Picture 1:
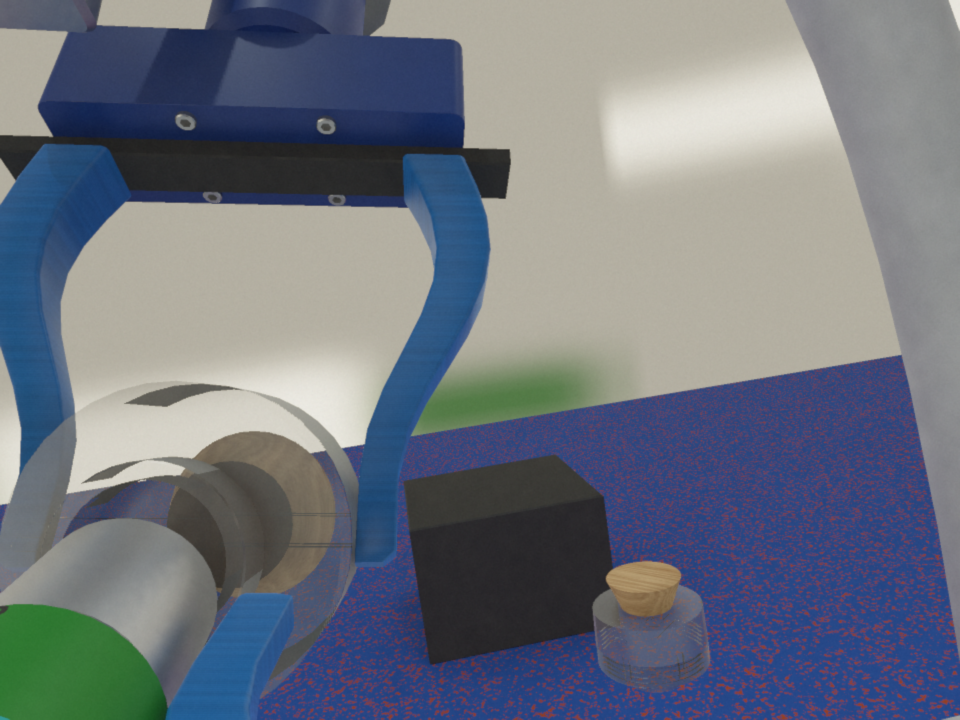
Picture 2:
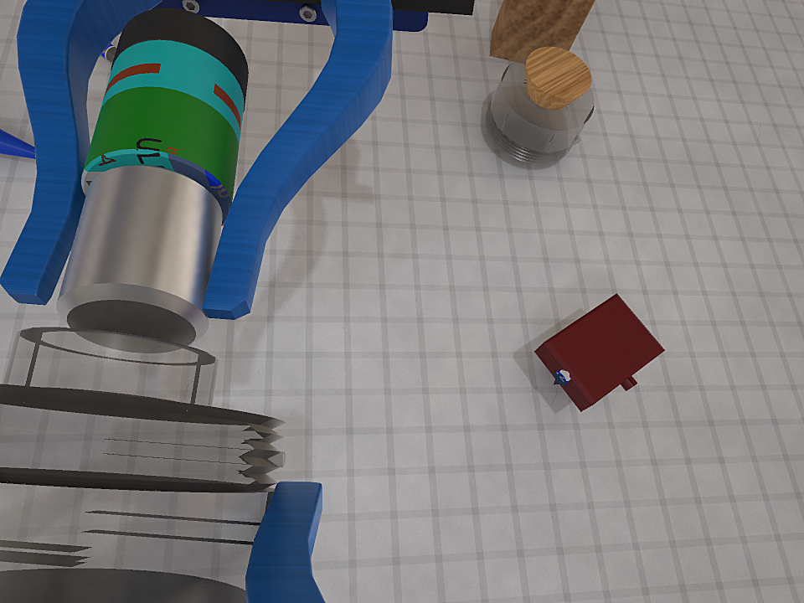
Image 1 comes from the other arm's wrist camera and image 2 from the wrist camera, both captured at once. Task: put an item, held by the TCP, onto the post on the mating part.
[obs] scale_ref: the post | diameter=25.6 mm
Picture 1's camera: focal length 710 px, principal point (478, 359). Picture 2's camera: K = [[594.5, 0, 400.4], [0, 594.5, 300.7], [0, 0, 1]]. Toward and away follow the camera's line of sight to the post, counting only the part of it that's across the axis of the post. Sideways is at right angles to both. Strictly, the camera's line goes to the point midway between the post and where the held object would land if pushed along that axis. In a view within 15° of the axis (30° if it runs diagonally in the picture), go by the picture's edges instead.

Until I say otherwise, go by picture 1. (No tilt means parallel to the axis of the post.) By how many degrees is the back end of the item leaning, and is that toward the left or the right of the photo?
13°, toward the right.
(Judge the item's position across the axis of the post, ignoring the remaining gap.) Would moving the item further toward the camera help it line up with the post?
No
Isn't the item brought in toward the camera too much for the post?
Yes
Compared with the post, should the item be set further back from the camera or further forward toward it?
Further back
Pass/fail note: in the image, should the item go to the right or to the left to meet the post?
To the right
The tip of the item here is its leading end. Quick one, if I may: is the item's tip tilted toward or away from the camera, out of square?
Toward
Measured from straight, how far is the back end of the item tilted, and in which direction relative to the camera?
7°, away from the camera
